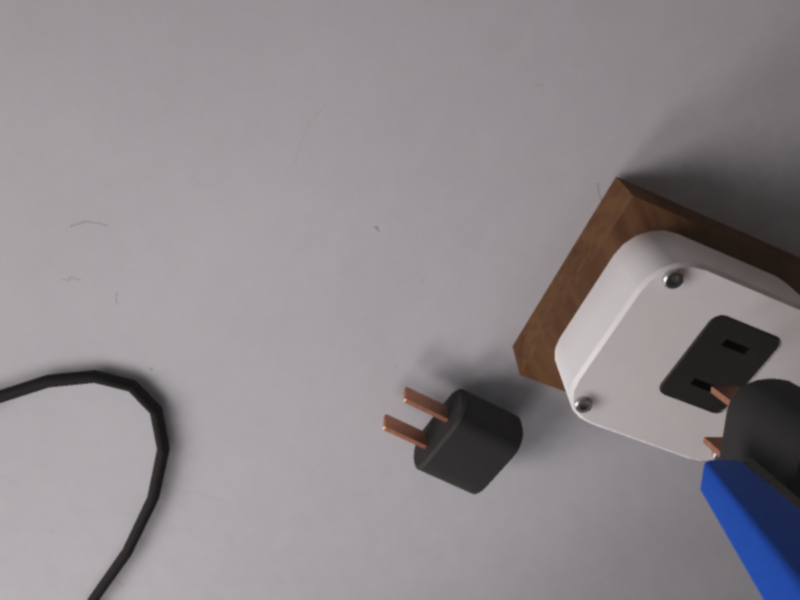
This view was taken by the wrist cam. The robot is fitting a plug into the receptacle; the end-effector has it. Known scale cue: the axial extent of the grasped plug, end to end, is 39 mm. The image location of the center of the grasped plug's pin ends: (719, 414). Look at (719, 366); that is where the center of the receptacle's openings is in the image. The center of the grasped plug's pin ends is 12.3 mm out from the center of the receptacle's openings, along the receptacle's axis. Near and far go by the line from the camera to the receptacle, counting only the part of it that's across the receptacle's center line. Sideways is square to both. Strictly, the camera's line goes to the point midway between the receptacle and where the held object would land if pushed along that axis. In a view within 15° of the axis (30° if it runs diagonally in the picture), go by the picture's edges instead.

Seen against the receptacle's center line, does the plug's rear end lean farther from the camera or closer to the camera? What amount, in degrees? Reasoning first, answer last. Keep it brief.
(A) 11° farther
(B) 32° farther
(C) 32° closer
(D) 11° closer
Leading end at (719, 414)
20 mm back along its center line: (769, 455)
If it were straight, that would be at (761, 476)
The difference has a component of 13.1 px closer to the camera
At about 3.48 px/mm, that's 13.1 / 3.48 = 3.8 mm
Its rear end leans asin(3.8 / 20) = 11° that way, so its leading end points farther from the camera
=> D
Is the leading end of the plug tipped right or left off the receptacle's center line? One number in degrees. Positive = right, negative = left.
-11
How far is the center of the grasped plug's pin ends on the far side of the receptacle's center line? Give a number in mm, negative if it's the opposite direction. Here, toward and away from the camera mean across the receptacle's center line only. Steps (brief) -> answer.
Leading end at (719, 414), receptacle at (719, 366)
Gap along the axis ≈ 12.3 mm
Pushed straight in, it lands at (698, 382)
Its miss has a component of 4.3 px farther from the camera
Scale that way ≈ 3.12 px/mm
Offset = 4.3 / 3.12 = 1.4 mm
=> 1.4
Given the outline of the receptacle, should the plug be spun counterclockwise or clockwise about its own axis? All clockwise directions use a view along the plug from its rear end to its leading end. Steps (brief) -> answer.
Across its leading end, its midline runs from (715, 442) to (724, 385)
Matched to the receptacle, that would run from (704, 440) to (734, 388)
So it's rolled about 21° counterclockwise
=> clockwise
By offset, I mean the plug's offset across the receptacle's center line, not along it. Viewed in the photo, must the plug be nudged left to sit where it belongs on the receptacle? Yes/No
No
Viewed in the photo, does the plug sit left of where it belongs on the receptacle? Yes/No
Yes
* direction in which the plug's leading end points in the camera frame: [-0.02, -0.24, 0.97]
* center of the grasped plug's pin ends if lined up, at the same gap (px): (742, 397)
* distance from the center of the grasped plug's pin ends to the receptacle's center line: 6.3 mm
